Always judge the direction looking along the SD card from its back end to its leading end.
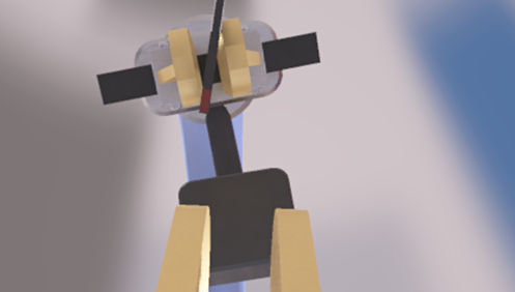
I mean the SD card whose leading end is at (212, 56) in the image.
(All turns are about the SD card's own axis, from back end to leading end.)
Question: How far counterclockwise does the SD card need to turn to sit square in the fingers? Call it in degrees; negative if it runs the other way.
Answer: -19.9
